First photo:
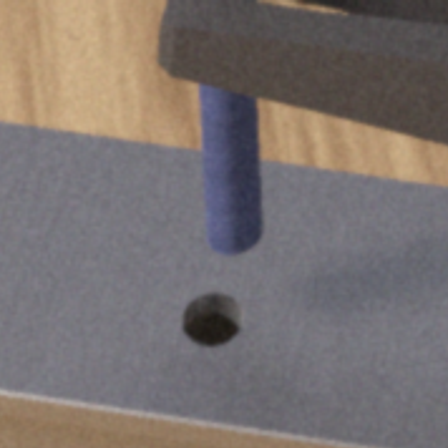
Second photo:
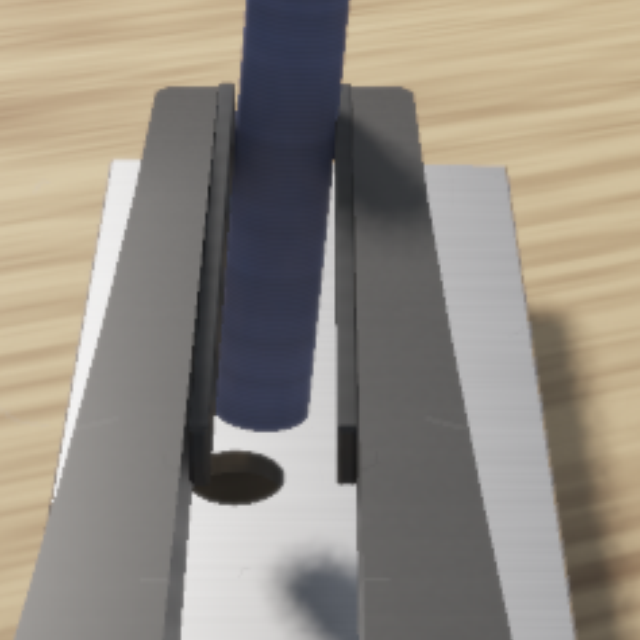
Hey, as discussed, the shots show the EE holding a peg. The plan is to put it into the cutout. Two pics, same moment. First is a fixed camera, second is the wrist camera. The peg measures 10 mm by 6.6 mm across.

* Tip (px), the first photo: (234, 232)
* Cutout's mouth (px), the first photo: (212, 319)
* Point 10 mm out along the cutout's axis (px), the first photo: (217, 252)
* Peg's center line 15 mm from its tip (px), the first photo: (229, 121)
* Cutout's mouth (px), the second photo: (235, 477)
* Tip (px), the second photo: (261, 409)
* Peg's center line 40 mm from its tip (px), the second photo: (292, 66)
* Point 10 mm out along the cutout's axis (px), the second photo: (235, 406)
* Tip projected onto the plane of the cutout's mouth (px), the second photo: (260, 489)
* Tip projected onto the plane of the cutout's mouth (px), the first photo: (229, 307)
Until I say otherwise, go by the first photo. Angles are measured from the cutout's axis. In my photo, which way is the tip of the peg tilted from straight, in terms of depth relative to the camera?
Toward the camera
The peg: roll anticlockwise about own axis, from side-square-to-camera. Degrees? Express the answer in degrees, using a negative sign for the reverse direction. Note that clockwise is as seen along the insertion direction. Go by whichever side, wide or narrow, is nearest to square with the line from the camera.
-11
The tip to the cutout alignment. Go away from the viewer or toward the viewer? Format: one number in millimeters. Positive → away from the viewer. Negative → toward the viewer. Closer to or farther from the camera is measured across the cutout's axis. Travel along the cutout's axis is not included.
-2.5
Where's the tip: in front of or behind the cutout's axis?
Behind
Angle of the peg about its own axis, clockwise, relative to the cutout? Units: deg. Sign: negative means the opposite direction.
0
